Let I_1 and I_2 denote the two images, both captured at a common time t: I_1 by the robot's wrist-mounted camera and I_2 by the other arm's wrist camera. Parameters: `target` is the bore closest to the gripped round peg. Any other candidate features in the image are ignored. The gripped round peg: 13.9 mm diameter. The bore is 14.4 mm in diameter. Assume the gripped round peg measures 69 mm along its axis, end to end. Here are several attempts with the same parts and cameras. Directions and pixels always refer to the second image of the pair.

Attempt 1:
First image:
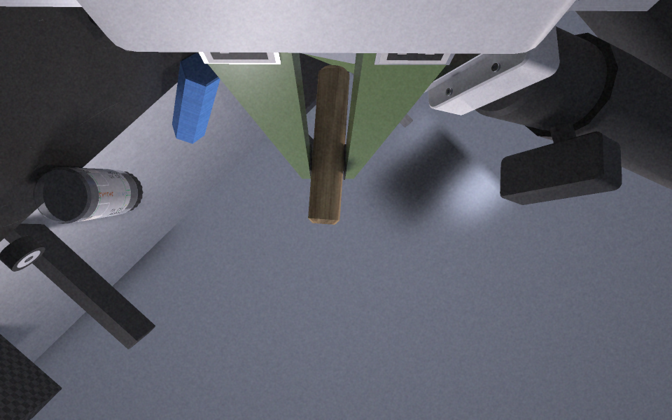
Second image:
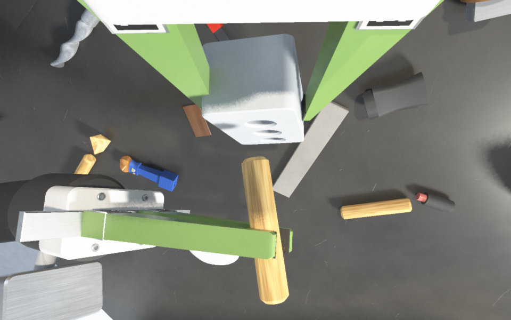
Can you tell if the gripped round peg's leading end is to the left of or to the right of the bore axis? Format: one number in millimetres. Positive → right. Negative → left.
-3.2
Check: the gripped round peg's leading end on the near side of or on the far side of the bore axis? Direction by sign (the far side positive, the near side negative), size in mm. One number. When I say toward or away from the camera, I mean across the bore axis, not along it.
-0.6
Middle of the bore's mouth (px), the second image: (260,124)
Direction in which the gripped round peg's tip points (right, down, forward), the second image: [-0.14, -0.98, 0.14]
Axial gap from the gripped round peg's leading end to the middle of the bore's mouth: 17.8 mm

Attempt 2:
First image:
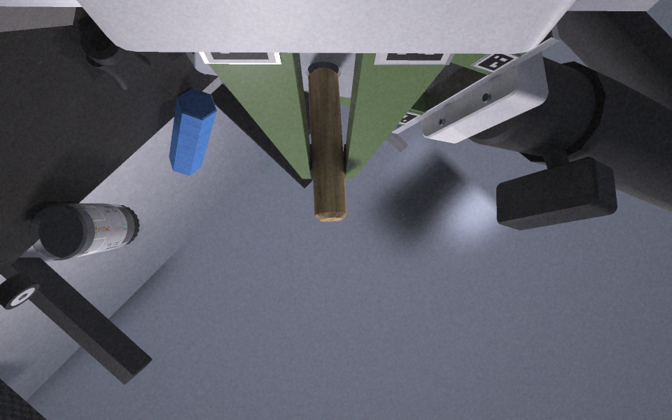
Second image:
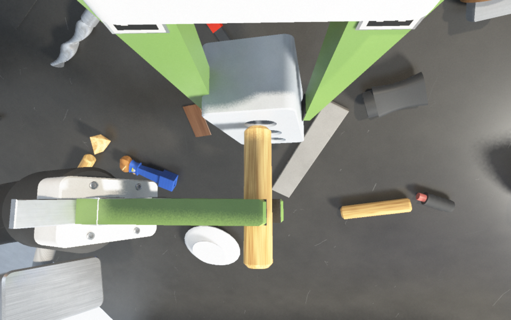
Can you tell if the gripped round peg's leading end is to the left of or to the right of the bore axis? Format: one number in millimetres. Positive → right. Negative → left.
-1.4
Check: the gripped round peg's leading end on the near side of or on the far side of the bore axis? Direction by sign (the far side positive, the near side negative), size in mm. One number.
1.0
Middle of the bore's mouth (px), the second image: (260,124)
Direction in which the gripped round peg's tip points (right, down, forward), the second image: [0.00, -0.98, 0.18]
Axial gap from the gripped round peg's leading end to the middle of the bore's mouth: 1.7 mm
